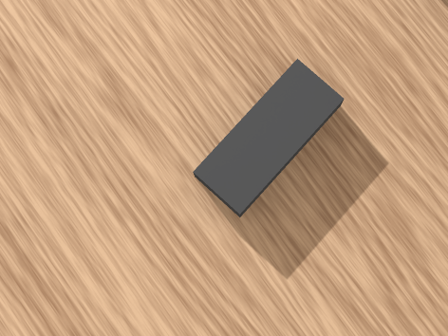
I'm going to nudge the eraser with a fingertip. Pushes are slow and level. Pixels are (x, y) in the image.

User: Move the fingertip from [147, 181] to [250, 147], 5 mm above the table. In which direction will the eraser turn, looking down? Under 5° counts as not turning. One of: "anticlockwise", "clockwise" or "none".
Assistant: anticlockwise
